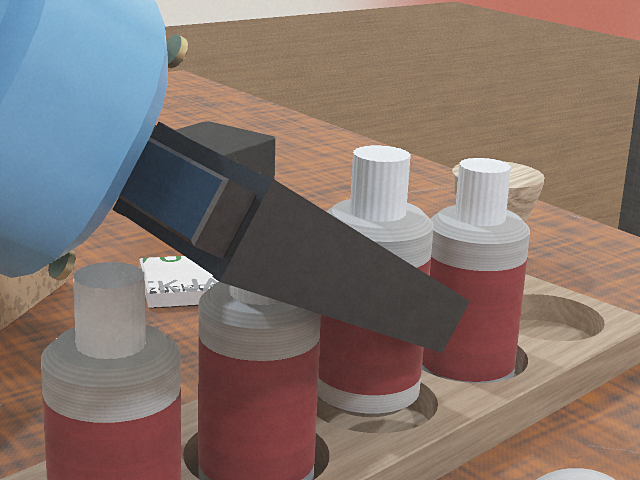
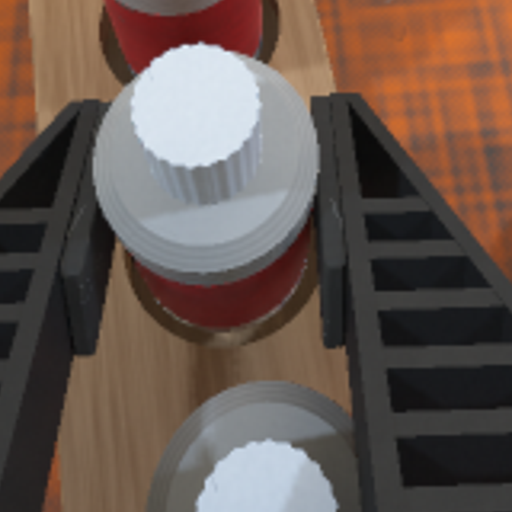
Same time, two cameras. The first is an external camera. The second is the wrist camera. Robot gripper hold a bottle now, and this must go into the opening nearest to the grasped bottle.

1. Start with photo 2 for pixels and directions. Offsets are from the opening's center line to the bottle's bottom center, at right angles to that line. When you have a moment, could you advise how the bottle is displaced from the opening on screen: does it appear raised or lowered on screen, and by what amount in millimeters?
Lowered, 1.6 mm
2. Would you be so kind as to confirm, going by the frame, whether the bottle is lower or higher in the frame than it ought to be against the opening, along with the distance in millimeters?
Lower, 1.6 mm
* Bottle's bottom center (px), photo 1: (365,395)
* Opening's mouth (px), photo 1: (371,399)
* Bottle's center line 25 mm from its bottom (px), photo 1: (373,285)
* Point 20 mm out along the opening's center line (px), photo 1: (377,312)
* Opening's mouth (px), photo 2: (225,234)
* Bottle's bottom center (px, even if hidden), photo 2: (225,244)
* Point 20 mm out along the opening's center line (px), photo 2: (216,194)
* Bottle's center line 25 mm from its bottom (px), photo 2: (214,192)
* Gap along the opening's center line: 1.4 mm
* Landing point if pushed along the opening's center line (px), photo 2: (225,246)
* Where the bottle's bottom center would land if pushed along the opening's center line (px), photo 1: (365,401)
